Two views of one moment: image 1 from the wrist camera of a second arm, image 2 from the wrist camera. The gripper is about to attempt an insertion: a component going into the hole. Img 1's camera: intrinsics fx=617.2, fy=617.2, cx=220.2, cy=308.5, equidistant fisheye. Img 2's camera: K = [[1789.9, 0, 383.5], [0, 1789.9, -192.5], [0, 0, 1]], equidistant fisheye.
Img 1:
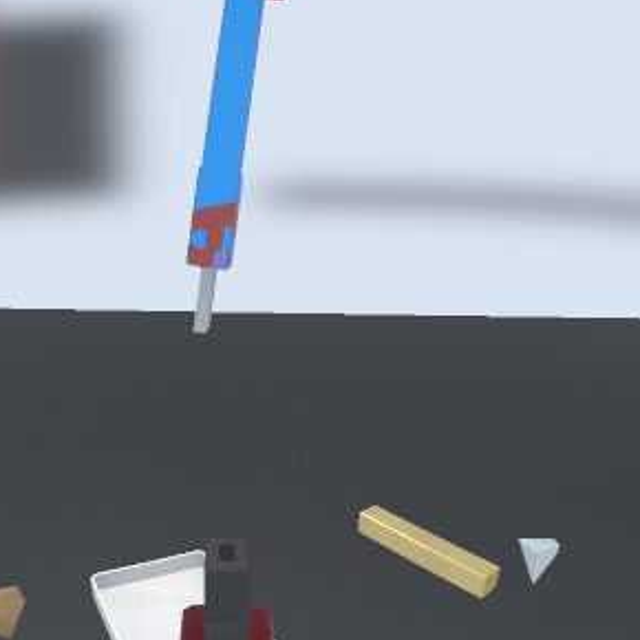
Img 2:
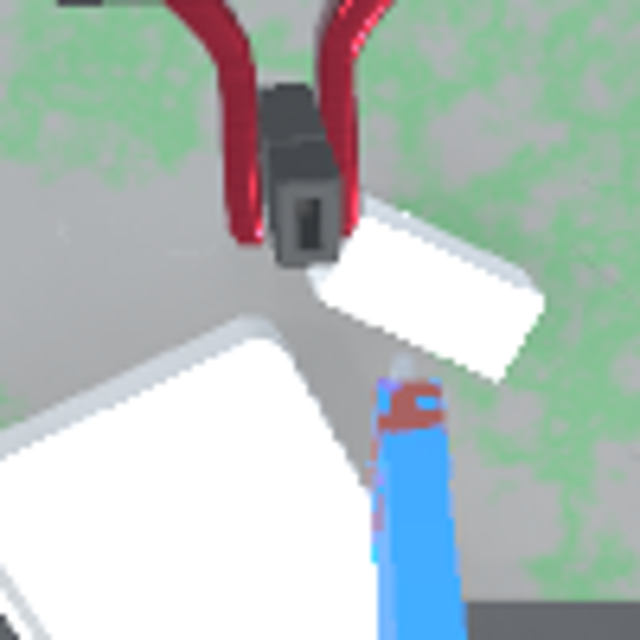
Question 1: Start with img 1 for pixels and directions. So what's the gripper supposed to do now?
Swing the component's tail end 7.5° left and 2.6° farther from the camera, pivoting on its leading end. Turn it 5.1° counterclockwise, as seen from its tail end. Shift the component 0.31 cm right and 0.15 cm farther from the camera. Then push it straight in.
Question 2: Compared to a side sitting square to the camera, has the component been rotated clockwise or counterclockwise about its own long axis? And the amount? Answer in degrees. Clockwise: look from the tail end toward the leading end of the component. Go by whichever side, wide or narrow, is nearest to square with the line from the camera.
Hard to tell from this view: somewhere between 17.0° clockwise and 11.0° counterclockwise. I'd look again from closer, or from another side.
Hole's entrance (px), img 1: [227, 552]
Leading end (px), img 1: [201, 329]
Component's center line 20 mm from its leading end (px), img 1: [223, 159]
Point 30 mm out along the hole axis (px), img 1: [227, 326]
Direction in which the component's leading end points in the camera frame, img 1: [-0.13, 0.98, 0.14]
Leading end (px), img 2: [400, 380]
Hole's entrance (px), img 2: [310, 225]
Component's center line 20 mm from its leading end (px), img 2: [411, 528]
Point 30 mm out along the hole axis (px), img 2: [359, 402]
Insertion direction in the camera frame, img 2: [-0.16, -0.23, 0.96]
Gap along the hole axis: 2.98 cm
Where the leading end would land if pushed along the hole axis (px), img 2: [344, 207]
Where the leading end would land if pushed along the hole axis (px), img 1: [203, 557]
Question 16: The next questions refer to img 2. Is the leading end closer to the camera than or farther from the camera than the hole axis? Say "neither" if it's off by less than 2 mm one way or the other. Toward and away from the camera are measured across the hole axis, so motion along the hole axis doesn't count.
neither
